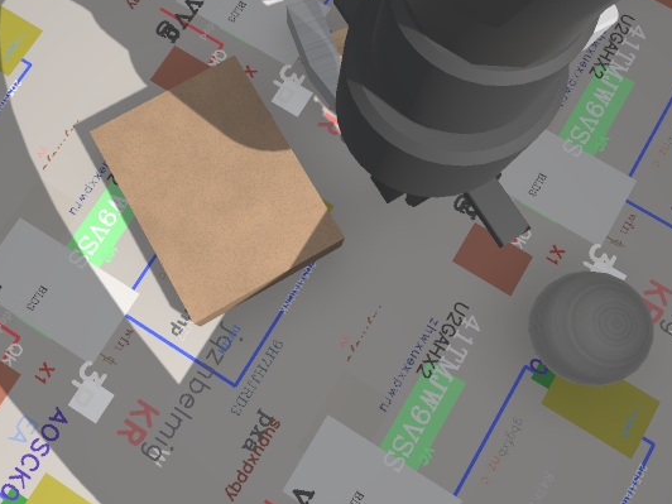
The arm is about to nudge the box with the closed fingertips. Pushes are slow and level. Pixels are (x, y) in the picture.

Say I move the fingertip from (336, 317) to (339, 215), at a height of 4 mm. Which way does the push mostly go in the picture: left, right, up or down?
up

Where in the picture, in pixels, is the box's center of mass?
(217, 190)

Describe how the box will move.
It slides, and turns counterclockwise by about 20° (seen from above).
